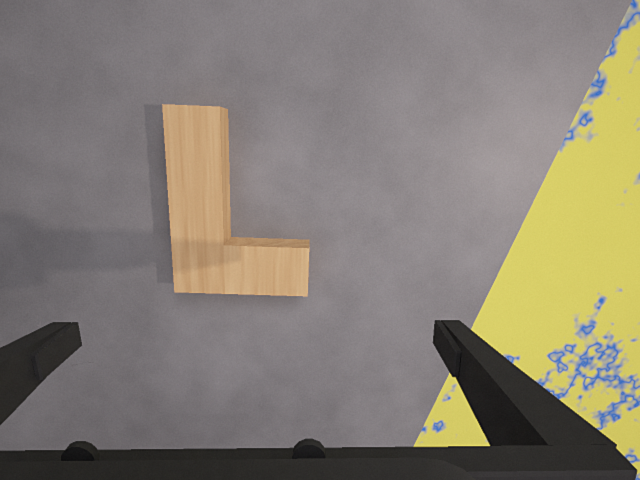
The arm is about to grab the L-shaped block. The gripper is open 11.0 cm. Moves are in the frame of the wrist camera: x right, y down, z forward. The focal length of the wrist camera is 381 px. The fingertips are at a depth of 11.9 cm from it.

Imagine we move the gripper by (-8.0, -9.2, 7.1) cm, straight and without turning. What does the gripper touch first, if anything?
Nothing

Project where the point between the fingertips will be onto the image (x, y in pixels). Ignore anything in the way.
(120, 113)

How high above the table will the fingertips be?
2.7 cm
